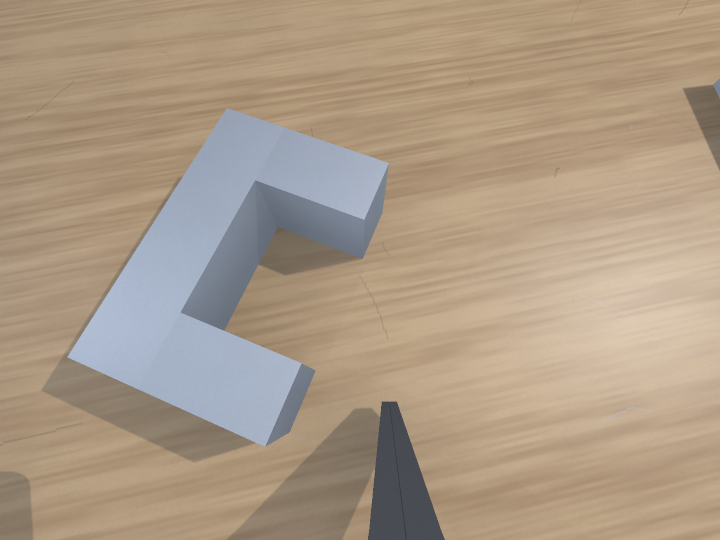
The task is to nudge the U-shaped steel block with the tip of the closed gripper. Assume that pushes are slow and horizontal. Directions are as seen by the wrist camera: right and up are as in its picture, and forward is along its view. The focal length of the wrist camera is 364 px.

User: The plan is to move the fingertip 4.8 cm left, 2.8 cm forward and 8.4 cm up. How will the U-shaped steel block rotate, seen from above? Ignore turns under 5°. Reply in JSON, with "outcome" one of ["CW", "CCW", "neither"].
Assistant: {"outcome": "CCW"}
